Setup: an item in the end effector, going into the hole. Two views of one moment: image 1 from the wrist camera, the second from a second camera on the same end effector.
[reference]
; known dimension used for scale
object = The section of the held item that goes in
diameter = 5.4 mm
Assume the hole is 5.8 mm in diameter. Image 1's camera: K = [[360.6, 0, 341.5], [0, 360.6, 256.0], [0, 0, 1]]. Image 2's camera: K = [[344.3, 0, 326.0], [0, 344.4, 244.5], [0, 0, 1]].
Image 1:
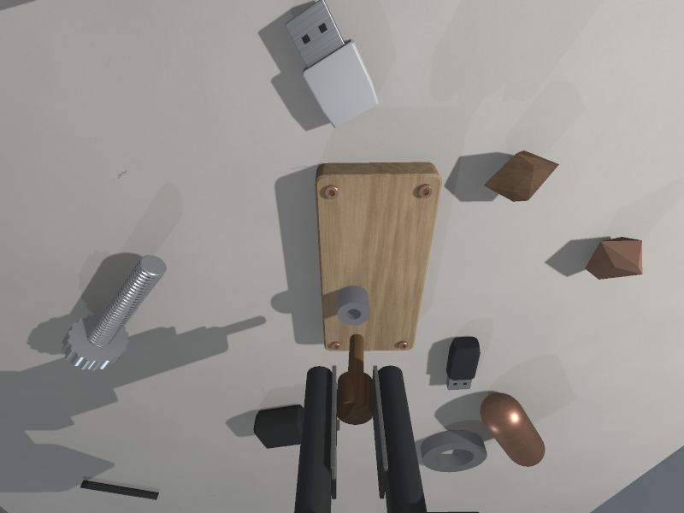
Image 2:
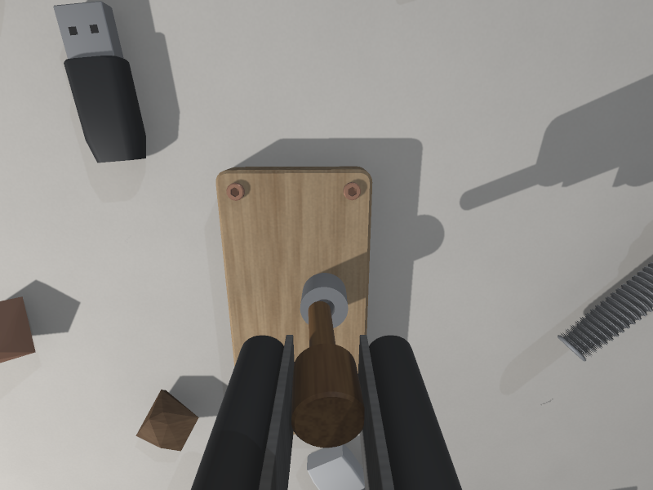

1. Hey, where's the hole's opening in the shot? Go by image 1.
[353, 314]
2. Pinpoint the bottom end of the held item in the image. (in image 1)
[356, 339]
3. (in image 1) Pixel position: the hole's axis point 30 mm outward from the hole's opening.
[356, 382]
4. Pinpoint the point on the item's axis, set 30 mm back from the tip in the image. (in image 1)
[354, 410]
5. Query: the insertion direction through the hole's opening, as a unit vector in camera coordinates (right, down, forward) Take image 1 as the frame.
[-0.01, -0.60, 0.80]
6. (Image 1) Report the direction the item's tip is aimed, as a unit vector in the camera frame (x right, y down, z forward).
[0.06, -0.54, 0.84]
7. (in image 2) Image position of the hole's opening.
[324, 308]
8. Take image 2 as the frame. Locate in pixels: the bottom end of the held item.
[319, 310]
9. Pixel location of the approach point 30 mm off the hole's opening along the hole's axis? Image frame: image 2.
[323, 387]
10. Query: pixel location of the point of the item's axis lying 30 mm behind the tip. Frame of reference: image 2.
[328, 415]
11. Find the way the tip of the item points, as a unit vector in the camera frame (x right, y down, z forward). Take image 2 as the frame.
[-0.07, -0.38, 0.92]
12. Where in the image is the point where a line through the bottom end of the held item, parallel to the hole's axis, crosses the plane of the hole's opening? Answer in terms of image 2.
[320, 294]
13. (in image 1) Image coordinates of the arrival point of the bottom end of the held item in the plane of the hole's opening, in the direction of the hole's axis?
[356, 321]
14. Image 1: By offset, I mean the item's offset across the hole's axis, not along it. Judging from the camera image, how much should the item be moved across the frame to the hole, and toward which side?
0.8 mm toward the left
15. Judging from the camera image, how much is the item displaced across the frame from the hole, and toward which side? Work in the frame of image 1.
0.8 mm toward the right
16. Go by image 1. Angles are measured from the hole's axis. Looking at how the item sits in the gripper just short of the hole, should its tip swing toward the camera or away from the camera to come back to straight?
Its tip should swing 5° toward the camera.
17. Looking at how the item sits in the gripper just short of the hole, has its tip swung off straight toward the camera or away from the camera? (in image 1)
Its tip has swung 5° away from the camera.
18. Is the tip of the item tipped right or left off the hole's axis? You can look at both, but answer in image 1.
Right
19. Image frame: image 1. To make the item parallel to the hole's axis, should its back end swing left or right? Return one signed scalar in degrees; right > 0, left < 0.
4
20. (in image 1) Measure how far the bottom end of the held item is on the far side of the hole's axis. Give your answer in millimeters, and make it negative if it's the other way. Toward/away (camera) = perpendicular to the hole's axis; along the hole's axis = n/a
4.3
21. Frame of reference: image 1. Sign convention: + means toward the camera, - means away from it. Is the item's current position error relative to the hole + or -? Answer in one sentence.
The error is -.
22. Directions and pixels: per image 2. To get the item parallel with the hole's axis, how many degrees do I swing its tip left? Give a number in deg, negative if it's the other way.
-4
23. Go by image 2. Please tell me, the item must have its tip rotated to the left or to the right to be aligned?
To the right.
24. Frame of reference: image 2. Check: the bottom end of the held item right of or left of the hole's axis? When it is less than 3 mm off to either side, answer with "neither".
neither
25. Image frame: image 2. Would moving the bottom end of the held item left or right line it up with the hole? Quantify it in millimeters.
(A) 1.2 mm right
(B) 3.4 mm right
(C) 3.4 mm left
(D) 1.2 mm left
A
